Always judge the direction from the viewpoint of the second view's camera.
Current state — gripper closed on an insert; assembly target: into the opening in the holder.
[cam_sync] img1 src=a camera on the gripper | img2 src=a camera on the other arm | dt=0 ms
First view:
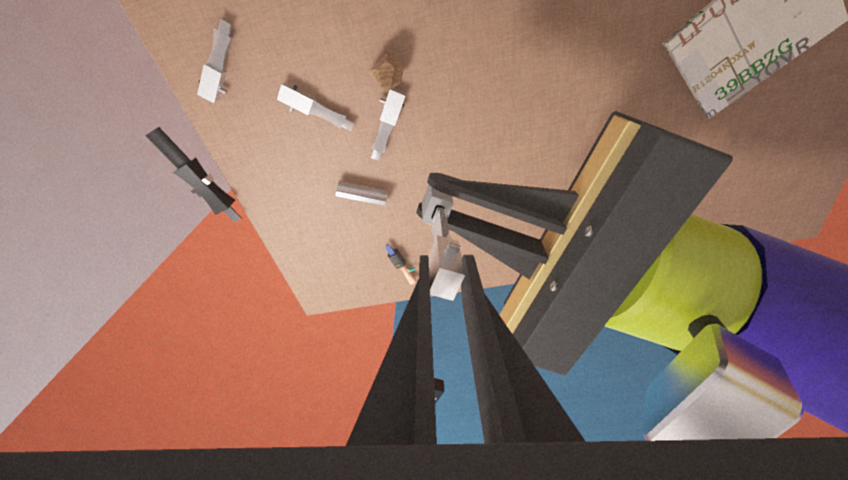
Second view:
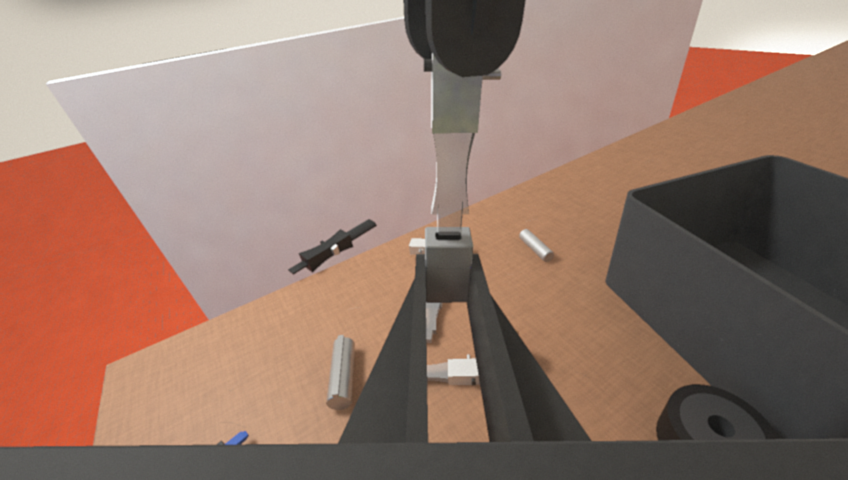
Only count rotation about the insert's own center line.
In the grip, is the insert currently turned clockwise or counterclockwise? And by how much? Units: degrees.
Clockwise, 19°

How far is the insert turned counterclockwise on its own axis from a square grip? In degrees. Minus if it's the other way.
-19

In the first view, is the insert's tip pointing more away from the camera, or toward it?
Away
